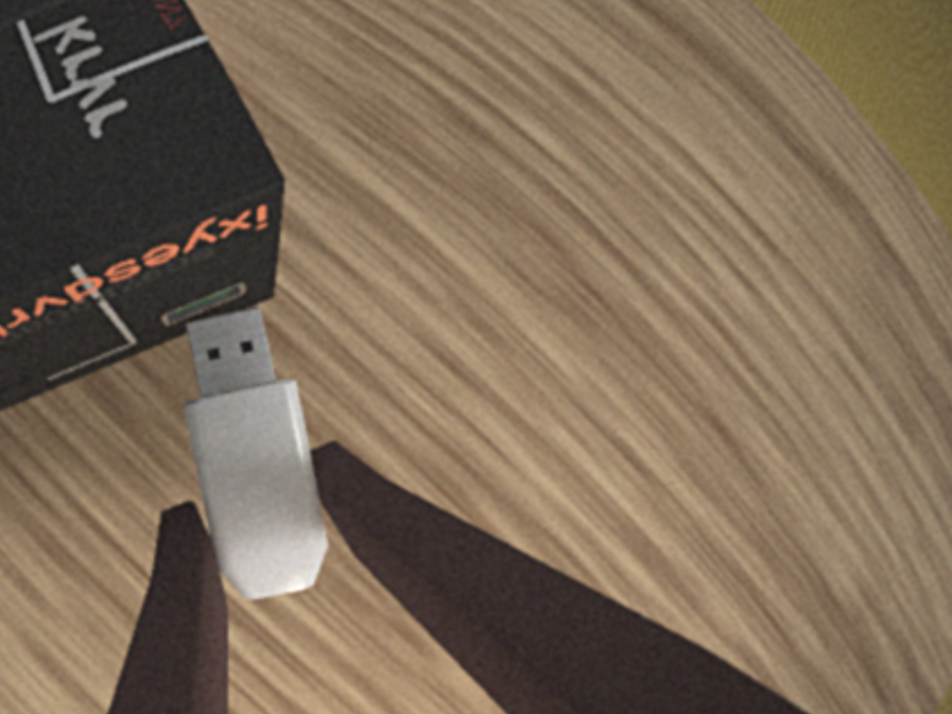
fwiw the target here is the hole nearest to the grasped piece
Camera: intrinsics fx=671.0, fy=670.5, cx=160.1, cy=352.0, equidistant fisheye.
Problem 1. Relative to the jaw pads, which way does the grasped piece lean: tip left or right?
Right
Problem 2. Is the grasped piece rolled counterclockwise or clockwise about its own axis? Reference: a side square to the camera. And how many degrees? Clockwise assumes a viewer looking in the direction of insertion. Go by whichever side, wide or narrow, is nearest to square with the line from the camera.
Clockwise, 2°
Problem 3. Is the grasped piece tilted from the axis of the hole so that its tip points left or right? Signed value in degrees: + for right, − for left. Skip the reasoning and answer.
11
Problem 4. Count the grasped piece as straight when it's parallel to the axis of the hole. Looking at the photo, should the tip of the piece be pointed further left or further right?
It should be pointed further left.
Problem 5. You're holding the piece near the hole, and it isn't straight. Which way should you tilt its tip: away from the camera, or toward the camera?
away
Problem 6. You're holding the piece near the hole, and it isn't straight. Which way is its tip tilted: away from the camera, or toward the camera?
toward
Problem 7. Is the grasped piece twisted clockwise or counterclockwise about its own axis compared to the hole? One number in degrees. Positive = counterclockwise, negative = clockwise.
0
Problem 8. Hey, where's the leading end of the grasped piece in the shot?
(222, 315)
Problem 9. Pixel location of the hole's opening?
(204, 304)
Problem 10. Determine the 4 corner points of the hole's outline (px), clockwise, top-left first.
(165, 315), (239, 284), (240, 293), (169, 323)
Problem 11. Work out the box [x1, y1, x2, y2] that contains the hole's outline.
[165, 284, 240, 323]
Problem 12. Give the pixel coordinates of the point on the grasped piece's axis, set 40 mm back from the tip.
(272, 556)
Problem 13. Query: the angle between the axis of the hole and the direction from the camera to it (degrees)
74°
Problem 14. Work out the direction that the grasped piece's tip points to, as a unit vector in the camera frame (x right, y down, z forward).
[-0.21, -0.98, 0.04]
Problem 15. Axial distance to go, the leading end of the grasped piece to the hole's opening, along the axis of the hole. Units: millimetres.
2.9 mm
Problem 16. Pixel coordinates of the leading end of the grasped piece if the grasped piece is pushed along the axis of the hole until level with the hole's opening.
(215, 299)
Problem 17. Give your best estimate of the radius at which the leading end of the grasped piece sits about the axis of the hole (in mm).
1.9 mm
